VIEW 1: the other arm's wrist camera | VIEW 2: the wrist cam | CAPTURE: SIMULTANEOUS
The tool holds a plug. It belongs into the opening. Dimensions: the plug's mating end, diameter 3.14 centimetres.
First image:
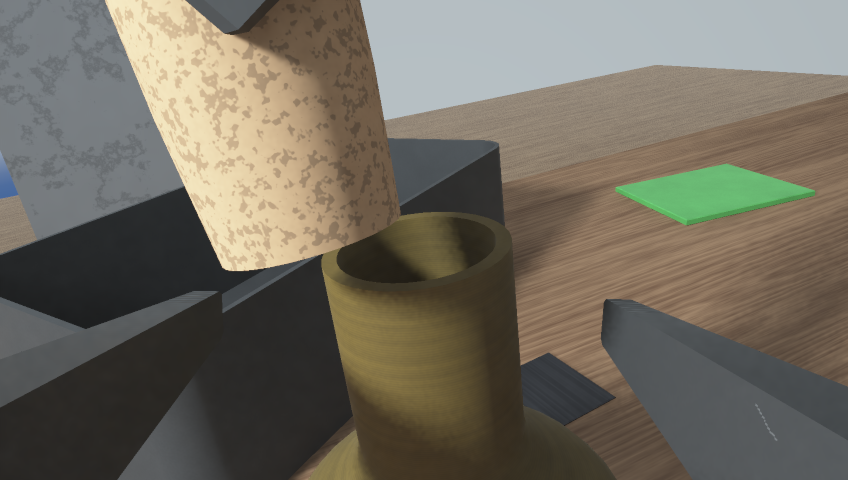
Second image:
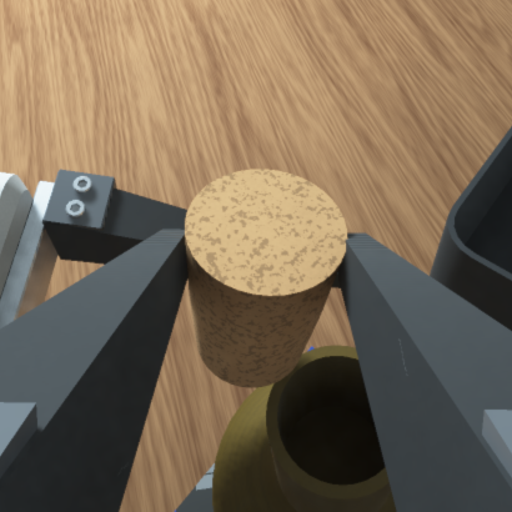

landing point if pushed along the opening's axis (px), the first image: (329, 313)

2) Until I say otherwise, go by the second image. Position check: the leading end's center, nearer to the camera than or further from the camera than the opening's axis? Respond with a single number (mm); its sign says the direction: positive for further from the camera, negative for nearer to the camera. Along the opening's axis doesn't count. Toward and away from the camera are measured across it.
17.4

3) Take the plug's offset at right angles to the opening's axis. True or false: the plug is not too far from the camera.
False
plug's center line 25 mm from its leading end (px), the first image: (261, 71)

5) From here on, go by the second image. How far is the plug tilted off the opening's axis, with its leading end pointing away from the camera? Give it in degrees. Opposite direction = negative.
-6
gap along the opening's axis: 13.4 mm

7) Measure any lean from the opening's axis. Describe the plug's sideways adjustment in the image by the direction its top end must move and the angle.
Left, 9°

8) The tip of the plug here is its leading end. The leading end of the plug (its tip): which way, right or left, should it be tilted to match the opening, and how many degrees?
Right, 9°
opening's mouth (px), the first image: (416, 245)
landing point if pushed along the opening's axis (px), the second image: (254, 356)
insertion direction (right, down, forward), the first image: [0.12, 0.92, 0.38]
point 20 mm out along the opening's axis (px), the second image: (342, 389)
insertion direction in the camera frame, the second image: [0.05, 0.62, 0.78]
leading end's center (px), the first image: (313, 236)
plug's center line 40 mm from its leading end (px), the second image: (265, 237)
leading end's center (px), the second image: (250, 336)
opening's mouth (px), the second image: (339, 416)

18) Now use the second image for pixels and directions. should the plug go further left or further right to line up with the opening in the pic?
further right

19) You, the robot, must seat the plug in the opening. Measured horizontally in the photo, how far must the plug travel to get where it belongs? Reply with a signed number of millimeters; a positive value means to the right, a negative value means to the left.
+21.2 mm
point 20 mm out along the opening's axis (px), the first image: (402, 147)

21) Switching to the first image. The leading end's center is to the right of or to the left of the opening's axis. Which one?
left

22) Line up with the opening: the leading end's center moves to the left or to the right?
right
